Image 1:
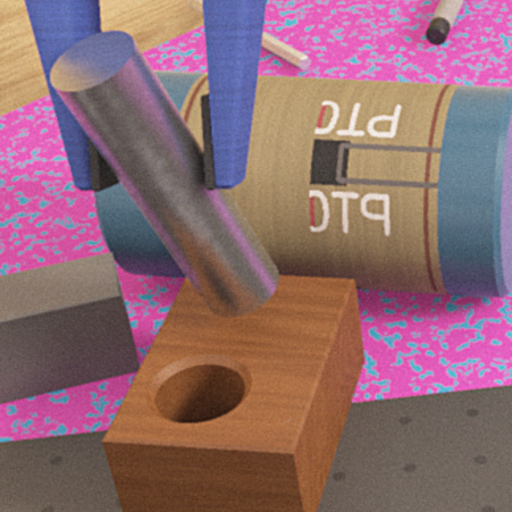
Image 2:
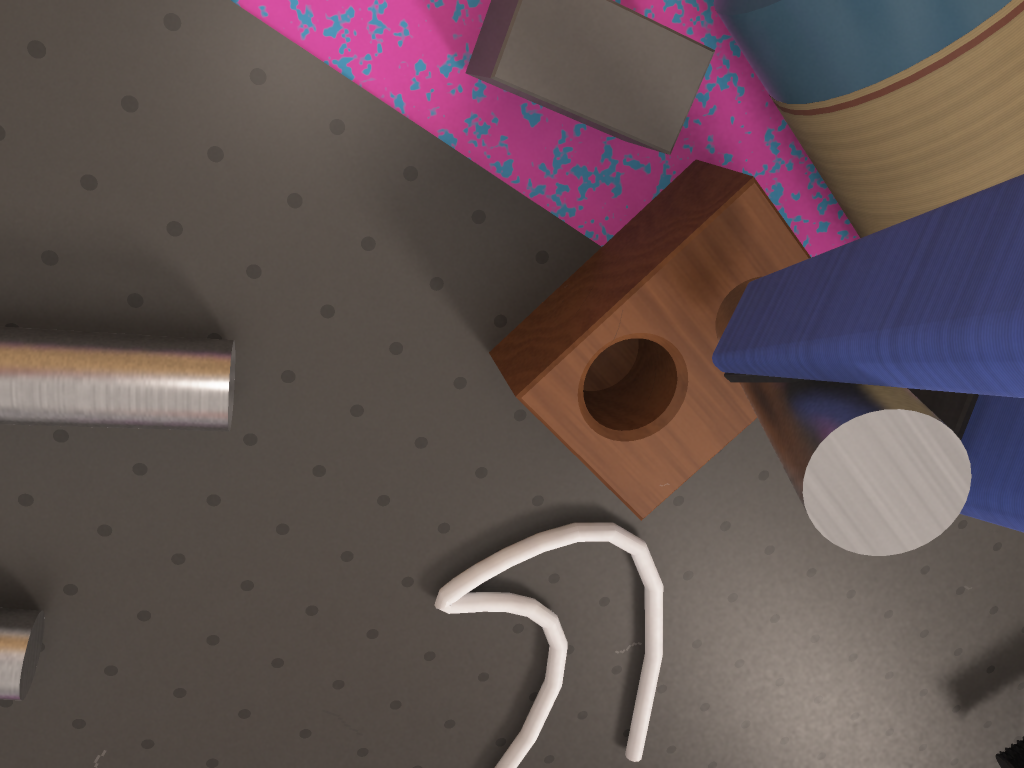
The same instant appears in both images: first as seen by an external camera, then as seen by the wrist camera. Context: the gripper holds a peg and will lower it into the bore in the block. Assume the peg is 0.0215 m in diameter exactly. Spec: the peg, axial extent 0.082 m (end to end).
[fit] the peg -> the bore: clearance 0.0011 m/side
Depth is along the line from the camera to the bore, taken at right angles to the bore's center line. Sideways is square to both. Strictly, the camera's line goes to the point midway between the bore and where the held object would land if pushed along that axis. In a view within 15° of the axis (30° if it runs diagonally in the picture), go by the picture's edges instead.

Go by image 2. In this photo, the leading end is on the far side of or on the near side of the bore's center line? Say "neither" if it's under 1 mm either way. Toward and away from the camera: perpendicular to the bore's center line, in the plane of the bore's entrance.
far side
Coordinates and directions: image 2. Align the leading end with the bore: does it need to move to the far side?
no
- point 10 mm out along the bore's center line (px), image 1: [192, 359]
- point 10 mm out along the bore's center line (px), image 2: [649, 404]
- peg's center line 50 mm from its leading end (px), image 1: [157, 158]
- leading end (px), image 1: [242, 287]
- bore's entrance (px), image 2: [633, 388]
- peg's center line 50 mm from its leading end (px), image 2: [822, 400]
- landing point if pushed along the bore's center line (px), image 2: [743, 310]
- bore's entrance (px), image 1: [199, 388]
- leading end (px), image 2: [764, 323]
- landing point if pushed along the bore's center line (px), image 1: [247, 315]
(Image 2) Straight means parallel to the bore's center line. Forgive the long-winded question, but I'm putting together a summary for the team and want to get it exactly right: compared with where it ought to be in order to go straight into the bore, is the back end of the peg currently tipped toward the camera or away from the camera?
Toward
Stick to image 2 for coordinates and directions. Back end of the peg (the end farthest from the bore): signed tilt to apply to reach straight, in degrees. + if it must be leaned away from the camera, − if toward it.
16°
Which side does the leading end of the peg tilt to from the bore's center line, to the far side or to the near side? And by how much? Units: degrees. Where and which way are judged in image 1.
far side, 5°
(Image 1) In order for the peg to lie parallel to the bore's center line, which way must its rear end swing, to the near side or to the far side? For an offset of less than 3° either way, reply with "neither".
far side
